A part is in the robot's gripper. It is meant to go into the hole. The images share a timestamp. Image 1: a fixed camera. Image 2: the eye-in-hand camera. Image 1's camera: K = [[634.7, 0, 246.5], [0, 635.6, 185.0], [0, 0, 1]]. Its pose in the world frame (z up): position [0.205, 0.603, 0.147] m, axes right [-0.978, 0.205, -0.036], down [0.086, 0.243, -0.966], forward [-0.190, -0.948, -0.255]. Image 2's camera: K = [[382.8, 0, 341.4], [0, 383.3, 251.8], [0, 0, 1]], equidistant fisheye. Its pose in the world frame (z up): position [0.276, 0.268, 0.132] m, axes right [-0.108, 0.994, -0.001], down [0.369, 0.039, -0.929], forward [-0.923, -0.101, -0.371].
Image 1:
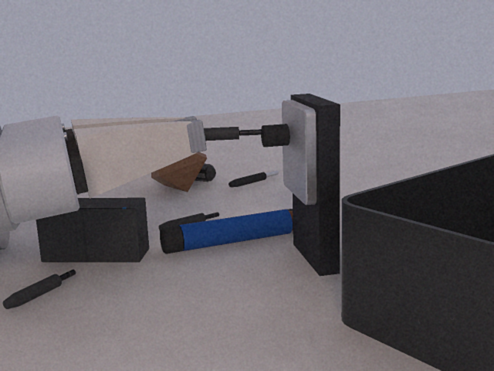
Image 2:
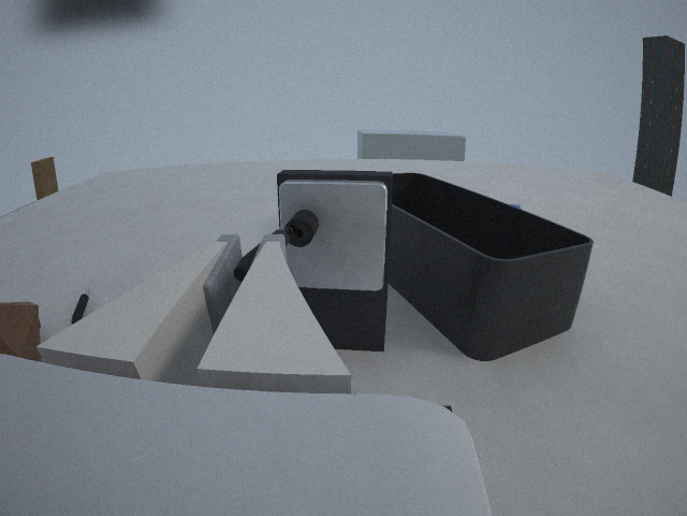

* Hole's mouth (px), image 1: (263, 136)
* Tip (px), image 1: (261, 132)
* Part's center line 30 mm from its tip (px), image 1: (212, 134)
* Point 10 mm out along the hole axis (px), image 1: (247, 137)
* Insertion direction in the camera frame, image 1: [0.98, -0.09, 0.19]
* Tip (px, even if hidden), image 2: (292, 228)
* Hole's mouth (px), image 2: (298, 233)
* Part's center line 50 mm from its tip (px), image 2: (240, 274)
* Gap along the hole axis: 0.3 mm
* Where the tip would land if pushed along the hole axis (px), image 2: (292, 228)
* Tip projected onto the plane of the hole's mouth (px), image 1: (262, 131)
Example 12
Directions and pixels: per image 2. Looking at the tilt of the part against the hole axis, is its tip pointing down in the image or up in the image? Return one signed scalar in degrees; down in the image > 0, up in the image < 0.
0
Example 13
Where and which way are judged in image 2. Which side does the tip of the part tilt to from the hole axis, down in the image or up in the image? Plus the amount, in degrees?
0°
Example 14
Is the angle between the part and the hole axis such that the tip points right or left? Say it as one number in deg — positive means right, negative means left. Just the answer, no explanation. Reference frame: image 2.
+7
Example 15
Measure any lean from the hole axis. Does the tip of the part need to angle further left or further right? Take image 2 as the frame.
Further left
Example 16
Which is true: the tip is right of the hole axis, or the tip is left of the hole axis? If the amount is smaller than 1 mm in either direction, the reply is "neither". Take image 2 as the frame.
Left
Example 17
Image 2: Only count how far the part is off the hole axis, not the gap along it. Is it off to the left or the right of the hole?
left
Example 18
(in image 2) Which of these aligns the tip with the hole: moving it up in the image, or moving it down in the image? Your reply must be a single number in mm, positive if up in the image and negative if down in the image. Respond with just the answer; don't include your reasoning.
-2.3
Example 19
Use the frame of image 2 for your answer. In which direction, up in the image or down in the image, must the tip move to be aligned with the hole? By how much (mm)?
Down, 2.3 mm
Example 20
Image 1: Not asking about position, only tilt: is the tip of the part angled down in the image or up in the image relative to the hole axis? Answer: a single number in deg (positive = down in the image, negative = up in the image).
+2
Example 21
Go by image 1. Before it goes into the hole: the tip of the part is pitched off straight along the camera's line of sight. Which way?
Toward the lens
